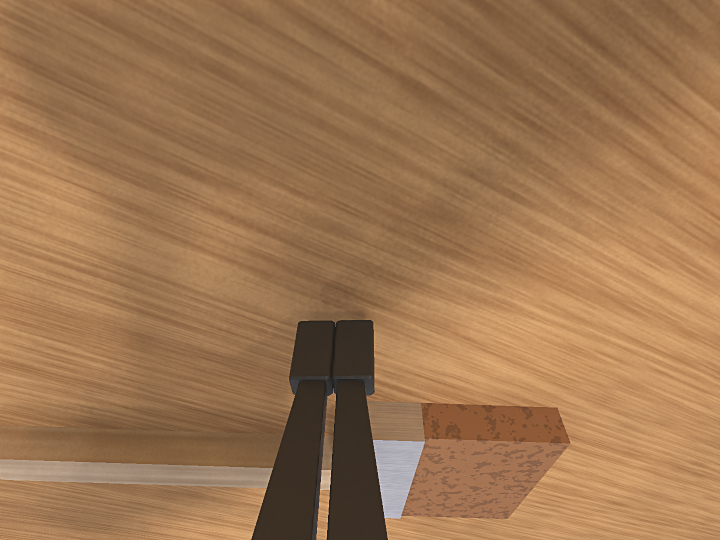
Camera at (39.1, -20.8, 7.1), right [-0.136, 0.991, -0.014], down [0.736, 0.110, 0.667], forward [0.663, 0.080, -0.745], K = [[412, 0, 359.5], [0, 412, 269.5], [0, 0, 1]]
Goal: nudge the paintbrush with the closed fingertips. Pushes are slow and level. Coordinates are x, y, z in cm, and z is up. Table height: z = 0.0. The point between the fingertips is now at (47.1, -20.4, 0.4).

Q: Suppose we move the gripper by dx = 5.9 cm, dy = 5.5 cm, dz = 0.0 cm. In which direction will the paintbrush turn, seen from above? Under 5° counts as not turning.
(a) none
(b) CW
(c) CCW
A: b

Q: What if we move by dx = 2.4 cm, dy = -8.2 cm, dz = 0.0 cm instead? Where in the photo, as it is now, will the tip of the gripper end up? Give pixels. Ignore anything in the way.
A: (29, 354)

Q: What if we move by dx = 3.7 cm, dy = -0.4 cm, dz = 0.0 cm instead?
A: (312, 405)

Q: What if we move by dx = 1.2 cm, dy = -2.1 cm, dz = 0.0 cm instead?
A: (253, 350)

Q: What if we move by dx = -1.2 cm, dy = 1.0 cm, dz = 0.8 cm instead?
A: (385, 327)
